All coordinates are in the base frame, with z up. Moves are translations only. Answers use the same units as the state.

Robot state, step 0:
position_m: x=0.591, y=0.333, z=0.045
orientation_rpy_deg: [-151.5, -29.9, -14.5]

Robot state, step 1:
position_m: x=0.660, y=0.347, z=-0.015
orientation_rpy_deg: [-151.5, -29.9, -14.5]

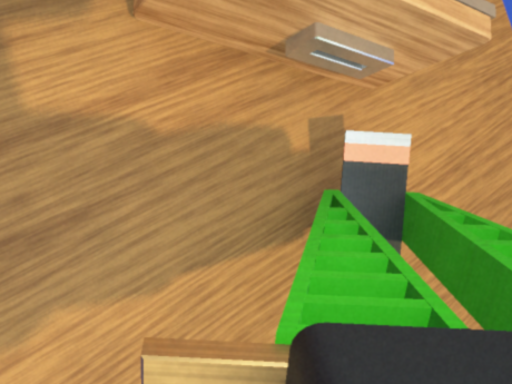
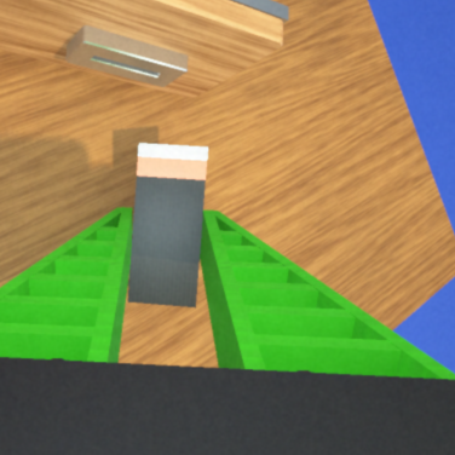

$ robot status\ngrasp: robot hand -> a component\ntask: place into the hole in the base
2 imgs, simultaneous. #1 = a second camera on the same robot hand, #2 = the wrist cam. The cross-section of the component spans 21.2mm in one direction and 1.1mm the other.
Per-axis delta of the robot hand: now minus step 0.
x=0.069, y=0.014, z=-0.060
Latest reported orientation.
[-151.5, -29.9, -14.5]
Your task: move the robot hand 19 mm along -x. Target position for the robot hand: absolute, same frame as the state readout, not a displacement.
x=0.641, y=0.347, z=-0.015
